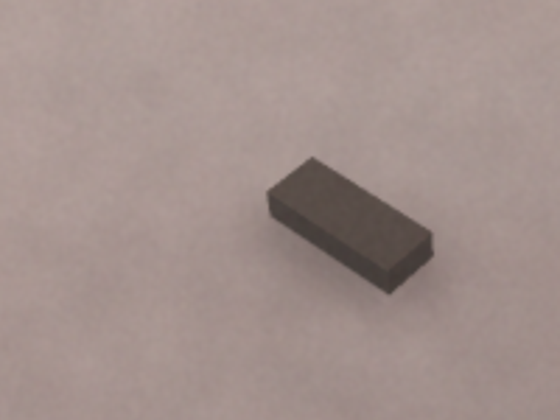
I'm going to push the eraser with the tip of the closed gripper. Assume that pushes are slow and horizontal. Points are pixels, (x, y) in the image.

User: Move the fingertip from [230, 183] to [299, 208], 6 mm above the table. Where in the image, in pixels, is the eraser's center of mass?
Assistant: [349, 224]

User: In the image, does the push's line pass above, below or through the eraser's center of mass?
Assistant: Through it

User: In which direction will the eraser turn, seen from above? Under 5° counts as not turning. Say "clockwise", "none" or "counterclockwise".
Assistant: none
